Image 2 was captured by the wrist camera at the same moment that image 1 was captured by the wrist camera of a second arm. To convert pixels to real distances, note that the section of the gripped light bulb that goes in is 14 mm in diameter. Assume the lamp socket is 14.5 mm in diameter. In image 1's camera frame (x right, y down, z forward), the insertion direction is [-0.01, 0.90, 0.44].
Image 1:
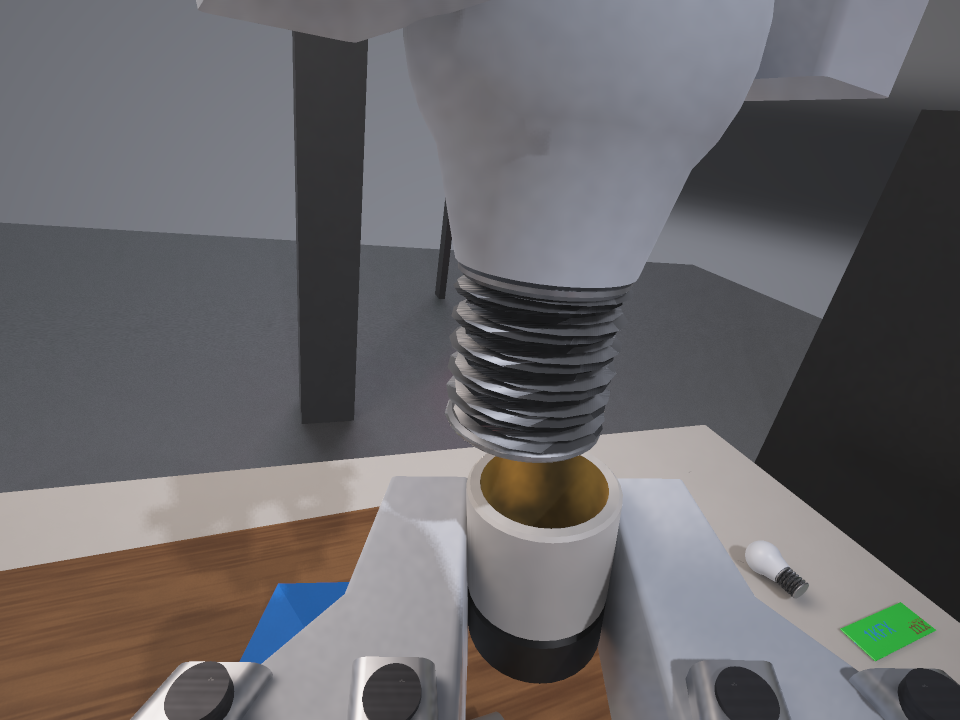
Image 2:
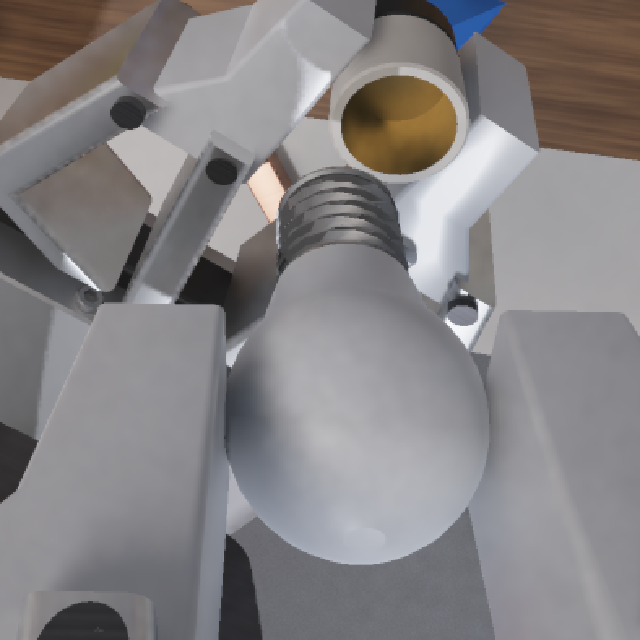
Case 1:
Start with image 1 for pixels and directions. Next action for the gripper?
Tilt the gripped light bulb's tail end 5 deg left and 3 deg closer to the camera, pivoting on its leading end. Shift the gripped light bulb 0.002 m right and 0.008 m farther from the camera. Then push it straight in.
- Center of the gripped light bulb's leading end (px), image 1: (522, 421)
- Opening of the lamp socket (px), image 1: (543, 482)
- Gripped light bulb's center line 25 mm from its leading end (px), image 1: (568, 102)
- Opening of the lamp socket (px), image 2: (398, 127)
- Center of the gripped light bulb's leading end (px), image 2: (336, 212)
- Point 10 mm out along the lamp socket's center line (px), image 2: (400, 171)
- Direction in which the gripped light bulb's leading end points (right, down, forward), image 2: [0.02, -0.54, 0.84]
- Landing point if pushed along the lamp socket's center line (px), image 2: (341, 153)
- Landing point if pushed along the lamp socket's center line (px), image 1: (517, 530)
